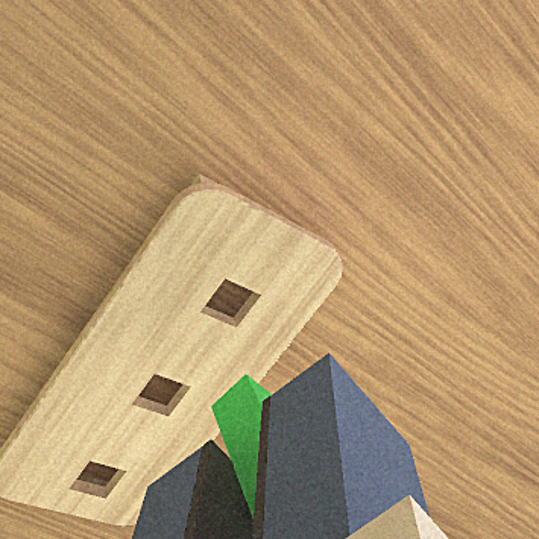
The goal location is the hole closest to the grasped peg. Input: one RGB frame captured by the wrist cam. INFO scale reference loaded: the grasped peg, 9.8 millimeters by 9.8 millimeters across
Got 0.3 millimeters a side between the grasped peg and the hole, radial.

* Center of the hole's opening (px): (230, 303)
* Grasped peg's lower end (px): (243, 401)
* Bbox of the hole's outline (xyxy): [200, 278, 261, 327]
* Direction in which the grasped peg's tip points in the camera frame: [-0.34, -0.37, 0.87]
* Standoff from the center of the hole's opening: 25.3 mm
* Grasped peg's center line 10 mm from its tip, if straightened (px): (253, 437)
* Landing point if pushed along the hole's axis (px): (222, 326)
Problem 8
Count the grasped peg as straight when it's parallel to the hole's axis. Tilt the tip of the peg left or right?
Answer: Right
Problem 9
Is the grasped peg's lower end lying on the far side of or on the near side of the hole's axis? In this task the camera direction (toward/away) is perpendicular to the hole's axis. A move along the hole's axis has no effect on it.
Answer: Far side
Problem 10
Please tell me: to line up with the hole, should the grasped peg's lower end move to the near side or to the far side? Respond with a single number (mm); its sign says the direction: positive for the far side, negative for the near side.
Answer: -5.8
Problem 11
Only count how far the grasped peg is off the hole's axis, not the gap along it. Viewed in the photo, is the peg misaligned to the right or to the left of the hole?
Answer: Left
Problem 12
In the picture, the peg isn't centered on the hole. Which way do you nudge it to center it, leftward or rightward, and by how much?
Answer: Rightward, 3.5 mm
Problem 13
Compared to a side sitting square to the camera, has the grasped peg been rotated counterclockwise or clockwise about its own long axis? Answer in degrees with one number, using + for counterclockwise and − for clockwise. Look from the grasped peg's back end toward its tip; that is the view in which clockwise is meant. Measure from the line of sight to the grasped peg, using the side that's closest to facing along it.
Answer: 21.9
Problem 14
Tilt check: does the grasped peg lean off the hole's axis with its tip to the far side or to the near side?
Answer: Far side
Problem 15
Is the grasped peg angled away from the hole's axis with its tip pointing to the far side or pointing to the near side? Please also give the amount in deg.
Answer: Far side, 4.5°
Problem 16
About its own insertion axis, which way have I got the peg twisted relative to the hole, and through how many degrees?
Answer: Clockwise, through 15.6 degrees.
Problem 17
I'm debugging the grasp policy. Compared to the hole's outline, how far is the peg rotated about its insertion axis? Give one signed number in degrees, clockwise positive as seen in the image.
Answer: 15.6°
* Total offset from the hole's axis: 6.8 mm
